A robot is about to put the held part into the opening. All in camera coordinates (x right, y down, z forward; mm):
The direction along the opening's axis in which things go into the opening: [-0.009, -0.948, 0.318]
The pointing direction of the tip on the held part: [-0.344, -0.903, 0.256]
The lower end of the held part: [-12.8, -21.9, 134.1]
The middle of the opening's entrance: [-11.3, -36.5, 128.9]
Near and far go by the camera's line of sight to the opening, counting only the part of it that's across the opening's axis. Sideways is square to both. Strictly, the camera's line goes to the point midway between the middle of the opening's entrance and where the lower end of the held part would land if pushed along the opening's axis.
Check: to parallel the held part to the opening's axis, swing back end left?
Yes
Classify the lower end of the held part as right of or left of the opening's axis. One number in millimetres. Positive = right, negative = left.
-0.7
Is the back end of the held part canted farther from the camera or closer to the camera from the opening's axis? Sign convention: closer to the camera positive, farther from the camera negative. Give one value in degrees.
-0.7
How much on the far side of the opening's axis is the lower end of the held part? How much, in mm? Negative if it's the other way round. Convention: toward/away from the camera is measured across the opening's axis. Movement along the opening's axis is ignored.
9.7
